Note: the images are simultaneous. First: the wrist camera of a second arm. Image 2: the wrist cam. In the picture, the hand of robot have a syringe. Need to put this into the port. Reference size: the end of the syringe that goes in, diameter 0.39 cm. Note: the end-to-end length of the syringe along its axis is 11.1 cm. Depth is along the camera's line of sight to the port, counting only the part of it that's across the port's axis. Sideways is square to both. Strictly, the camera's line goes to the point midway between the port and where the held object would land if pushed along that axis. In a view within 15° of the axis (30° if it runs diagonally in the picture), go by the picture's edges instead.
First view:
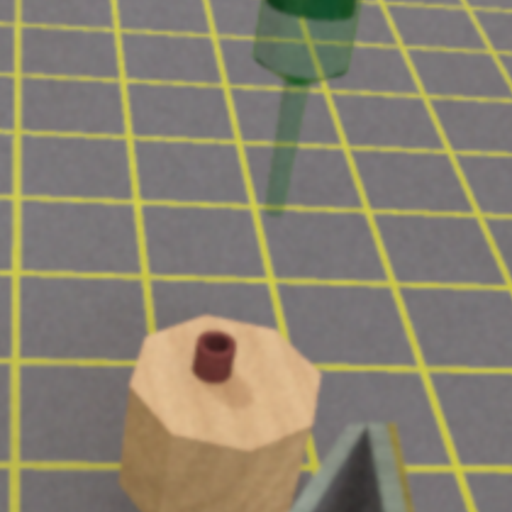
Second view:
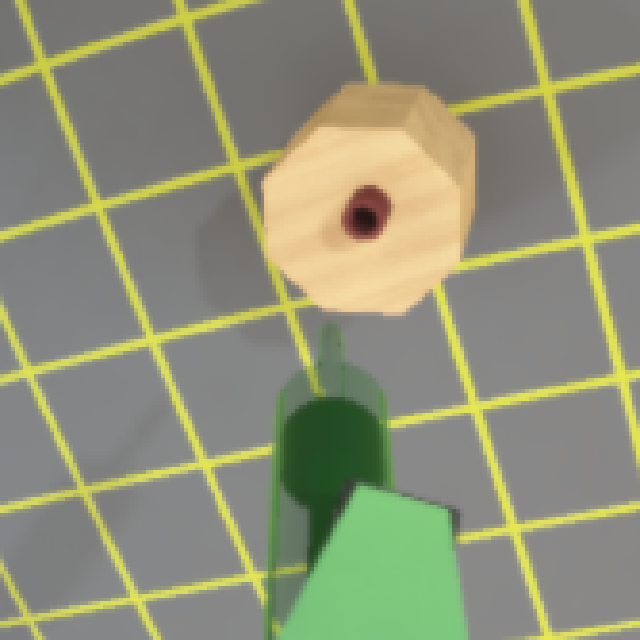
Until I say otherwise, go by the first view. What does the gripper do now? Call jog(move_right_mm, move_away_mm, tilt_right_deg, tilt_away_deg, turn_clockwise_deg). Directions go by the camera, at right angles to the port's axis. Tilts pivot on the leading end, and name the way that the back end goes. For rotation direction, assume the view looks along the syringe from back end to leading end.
jog(-5.4, 0.0, 1, -11, 0)
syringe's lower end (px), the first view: [273, 212]
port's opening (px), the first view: [216, 343]
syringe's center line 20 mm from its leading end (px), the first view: [294, 92]
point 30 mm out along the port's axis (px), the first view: [241, 204]
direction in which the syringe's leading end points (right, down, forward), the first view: [-0.12, 0.84, 0.53]
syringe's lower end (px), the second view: [330, 331]
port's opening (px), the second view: [363, 220]
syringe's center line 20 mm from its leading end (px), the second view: [331, 395]
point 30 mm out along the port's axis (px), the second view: [328, 299]
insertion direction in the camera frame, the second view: [0.03, -0.57, 0.82]
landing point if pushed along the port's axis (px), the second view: [365, 251]
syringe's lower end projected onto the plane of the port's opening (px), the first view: [246, 349]
